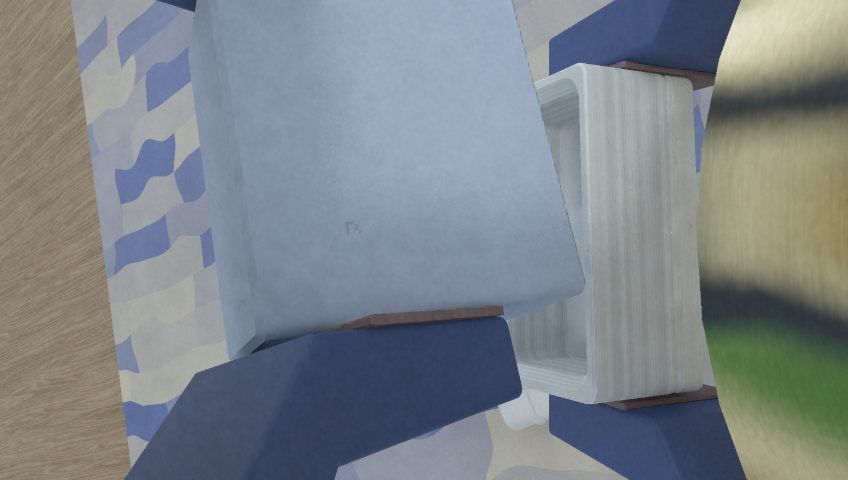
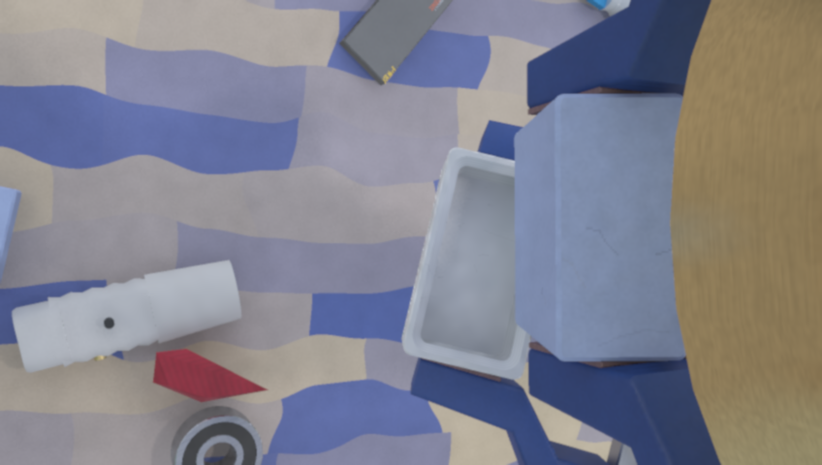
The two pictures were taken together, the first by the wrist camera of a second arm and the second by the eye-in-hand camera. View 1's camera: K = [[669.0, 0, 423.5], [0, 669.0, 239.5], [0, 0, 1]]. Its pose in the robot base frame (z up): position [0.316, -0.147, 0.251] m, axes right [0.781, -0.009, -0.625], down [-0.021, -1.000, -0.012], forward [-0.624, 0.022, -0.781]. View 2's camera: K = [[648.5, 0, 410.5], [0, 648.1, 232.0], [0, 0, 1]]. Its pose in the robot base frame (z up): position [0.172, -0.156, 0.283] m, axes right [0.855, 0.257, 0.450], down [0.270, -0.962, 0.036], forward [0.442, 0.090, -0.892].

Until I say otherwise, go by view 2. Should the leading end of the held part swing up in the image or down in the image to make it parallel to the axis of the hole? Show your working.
Leading end at (561, 228)
30 mm back along its center line: (602, 227)
If it were straight, that would be at (605, 213)
The difference has a component of 14.2 px down in the image
At about 5.54 px/mm, that's 14.2 / 5.54 = 2.6 mm
Its back end leans asin(2.6 / 30) = 5° that way, so its leading end points up in the image
Answer: down
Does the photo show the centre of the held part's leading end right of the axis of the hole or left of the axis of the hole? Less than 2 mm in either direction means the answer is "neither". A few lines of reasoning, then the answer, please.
Leading end at (561, 228), hole at (485, 261)
Gap along the axis ≈ 13.1 mm
Pushed straight in, it lands at (547, 233)
Its miss has a component of 62.7 px right
Scale that way ≈ 4.06 px/mm
Offset = 62.7 / 4.06 = 15.4 mm
Answer: right
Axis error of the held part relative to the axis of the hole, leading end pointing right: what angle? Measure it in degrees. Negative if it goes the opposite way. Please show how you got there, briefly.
Leading end at (561, 228)
30 mm back along its center line: (602, 227)
If it were straight, that would be at (605, 213)
The difference has a component of 3.2 px left
At about 5.52 px/mm, that's 3.2 / 5.52 = 0.6 mm
Its back end leans asin(0.6 / 30) = 1° that way, so its leading end points right
Answer: 1
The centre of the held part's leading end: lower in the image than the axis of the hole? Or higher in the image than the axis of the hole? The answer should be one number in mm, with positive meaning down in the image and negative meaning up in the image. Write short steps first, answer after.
Leading end at (561, 228), hole at (485, 261)
Gap along the axis ≈ 13.1 mm
Pushed straight in, it lands at (547, 233)
Its miss has a component of 28.2 px up in the image
Scale that way ≈ 4.07 px/mm
Offset = 28.2 / 4.07 = 6.9 mm
Answer: -6.9
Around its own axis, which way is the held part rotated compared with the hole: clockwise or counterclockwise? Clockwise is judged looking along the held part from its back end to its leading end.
counterclockwise
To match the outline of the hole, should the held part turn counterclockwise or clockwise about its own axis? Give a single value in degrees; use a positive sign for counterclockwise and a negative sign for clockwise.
-14
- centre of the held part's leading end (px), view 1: (507, 159)
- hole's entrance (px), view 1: (532, 236)
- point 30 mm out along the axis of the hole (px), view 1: (366, 235)
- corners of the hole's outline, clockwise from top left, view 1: (494, 119), (570, 88), (579, 379), (500, 362)
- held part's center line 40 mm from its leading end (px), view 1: (223, 170)
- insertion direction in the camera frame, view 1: [0.90, 0.00, 0.43]
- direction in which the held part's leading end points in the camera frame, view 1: [0.90, -0.09, 0.43]
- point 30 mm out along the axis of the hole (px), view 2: (507, 255)
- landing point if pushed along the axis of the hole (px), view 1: (581, 163)
